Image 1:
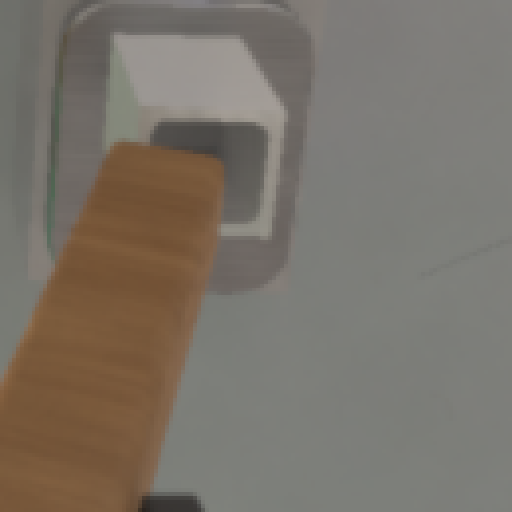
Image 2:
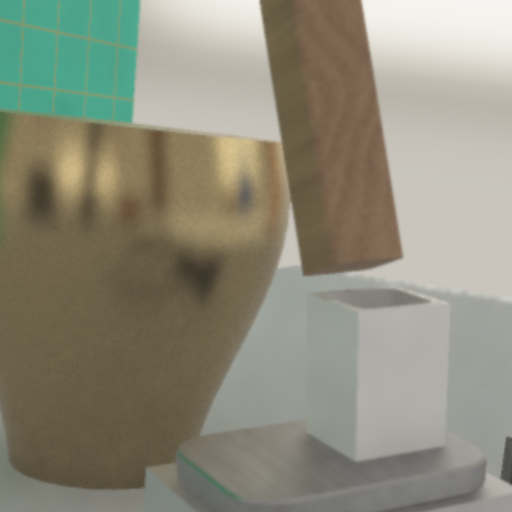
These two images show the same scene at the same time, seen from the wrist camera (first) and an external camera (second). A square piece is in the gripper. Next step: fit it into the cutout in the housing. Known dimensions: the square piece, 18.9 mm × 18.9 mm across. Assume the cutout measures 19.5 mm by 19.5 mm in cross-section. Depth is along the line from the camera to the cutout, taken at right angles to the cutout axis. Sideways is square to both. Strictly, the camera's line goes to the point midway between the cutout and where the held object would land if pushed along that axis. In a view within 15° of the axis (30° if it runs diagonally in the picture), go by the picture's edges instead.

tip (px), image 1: [162, 198]
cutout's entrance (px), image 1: [205, 172]
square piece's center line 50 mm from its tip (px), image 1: [102, 364]
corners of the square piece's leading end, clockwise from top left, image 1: [109, 137], [227, 158], [215, 259], [101, 235]
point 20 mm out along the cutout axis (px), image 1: [231, 231]
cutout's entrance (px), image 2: [377, 298]
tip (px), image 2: [352, 267]
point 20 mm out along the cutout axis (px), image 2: [379, 209]
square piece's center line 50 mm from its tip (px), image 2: [318, 53]
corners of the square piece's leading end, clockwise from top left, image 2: [298, 277], [335, 263], [408, 256], [368, 270]
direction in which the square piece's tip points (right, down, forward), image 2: [0.16, 0.99, -0.01]
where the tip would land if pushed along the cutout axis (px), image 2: [352, 292]
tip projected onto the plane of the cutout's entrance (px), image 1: [156, 181]
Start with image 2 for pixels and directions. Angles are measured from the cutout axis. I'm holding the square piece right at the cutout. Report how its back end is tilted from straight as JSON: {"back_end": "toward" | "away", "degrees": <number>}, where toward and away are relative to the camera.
{"back_end": "away", "degrees": 15}
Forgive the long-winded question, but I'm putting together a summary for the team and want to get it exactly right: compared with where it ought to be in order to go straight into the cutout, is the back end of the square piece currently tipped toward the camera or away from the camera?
Away
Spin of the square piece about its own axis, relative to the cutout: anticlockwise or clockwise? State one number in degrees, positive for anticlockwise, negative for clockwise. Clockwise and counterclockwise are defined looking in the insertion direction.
0
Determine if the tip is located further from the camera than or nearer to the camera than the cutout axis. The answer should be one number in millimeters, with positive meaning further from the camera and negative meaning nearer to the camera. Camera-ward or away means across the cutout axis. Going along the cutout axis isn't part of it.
6
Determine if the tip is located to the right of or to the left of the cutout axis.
left
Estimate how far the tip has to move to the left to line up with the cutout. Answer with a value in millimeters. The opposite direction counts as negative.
-6
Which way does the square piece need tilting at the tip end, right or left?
Left
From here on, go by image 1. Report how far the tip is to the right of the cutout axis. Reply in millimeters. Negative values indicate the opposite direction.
-8
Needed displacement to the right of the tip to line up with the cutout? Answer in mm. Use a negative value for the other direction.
8
